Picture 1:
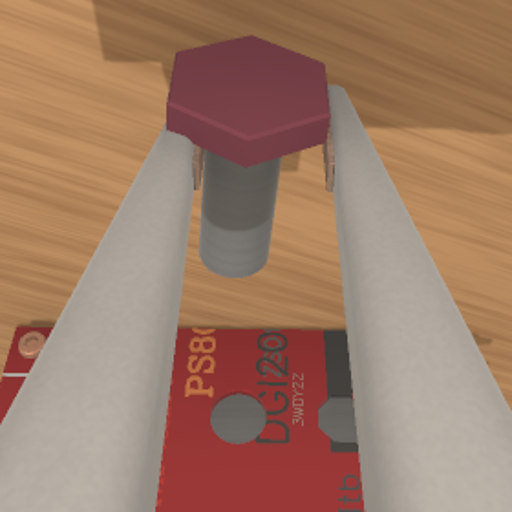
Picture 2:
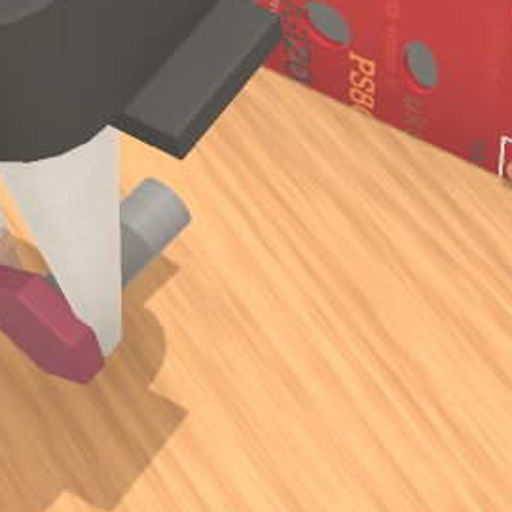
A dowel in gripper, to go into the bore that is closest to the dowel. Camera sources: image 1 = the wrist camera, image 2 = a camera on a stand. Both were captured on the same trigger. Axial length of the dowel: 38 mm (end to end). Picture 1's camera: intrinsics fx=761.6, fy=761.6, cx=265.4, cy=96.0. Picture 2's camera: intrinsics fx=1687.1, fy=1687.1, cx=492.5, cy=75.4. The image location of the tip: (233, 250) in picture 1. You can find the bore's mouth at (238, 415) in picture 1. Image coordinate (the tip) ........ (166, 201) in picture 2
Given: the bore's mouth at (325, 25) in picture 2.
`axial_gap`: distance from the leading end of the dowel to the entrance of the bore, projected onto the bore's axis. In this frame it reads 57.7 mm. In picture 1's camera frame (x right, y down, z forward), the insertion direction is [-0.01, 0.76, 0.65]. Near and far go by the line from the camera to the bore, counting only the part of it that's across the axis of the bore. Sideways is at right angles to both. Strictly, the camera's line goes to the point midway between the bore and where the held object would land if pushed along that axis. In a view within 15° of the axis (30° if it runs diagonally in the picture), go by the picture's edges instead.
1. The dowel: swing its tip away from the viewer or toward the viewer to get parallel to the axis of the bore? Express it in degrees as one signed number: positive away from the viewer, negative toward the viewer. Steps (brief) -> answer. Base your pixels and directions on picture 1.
If it were straight, the dowel would be seen about 38° from end-on
It's seen about 42° from end-on
Its back end leans 42 - 38 = 4° away from the viewer, so its tip points toward the viewer
Final answer: 4
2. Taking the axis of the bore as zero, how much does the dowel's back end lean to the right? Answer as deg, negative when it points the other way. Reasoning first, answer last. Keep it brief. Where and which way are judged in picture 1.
Tip at (233, 250)
30 mm back along its center line: (246, 121)
If it were straight, that would be at (230, 130)
The difference has a component of 16.1 px to the right
At about 6.31 px/mm, that's 16.1 / 6.31 = 2.6 mm
Its back end leans asin(2.6 / 30) = 5° that way, so its tip points to the left
Final answer: 5
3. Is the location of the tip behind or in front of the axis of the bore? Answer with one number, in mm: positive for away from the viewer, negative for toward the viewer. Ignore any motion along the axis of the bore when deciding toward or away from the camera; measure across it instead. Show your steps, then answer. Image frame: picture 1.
Picture 1: tip at (233, 250), bore at (238, 415)
Picture 2: tip at (166, 201), bore at (325, 25)
Let g be the gap along the axis, d the offset away from picture 1's camera, and s the offset to the right in picture 1
s ≈ 0.1 mm
In picture 1 it looks 27.9 mm out along the axis: 0.45 g + 0.89 d = 27.9
In picture 2 it looks 47.6 mm out along the axis: 0.81 g + 0.49 d + 0.33 s = 47.6
Solving: g = 57.3 mm, d = 2.4 mm
Final answer: 2.4
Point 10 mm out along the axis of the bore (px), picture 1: (237, 393)
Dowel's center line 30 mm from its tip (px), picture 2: (61, 305)
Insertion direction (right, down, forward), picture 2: [0.49, -0.61, 0.62]
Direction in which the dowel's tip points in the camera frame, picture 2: [0.56, -0.62, 0.54]
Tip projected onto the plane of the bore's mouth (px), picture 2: (326, 32)
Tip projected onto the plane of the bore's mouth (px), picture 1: (238, 407)
